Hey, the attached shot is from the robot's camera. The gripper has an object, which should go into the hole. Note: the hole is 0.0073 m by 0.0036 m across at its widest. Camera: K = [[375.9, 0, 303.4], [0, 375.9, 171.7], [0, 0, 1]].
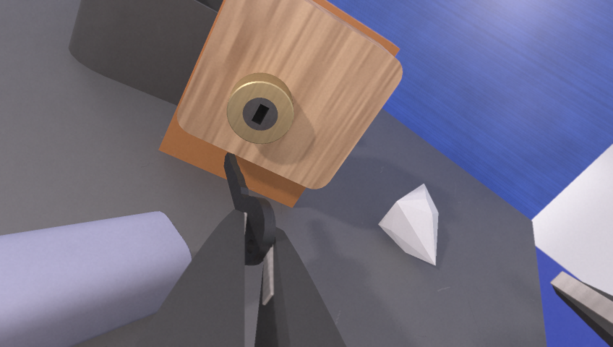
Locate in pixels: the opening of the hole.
(260, 114)
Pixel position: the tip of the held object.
(229, 155)
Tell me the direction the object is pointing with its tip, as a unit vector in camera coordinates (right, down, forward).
[-0.32, -0.70, 0.64]
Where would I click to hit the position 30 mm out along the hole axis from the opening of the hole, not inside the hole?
(256, 153)
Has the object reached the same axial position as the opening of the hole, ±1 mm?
no
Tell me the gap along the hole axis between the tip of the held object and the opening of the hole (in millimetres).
7 mm
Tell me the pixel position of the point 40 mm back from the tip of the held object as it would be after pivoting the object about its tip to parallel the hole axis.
(212, 226)
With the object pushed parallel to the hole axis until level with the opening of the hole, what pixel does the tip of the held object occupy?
(231, 146)
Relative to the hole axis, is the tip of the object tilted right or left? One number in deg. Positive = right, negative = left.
-19
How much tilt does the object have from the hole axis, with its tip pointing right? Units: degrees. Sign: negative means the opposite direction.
-19
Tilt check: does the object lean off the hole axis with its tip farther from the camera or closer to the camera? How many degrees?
closer, 13 degrees
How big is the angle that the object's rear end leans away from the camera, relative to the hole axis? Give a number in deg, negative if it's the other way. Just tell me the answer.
13
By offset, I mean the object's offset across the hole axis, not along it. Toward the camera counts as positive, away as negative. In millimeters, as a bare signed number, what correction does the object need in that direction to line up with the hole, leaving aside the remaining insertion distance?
15
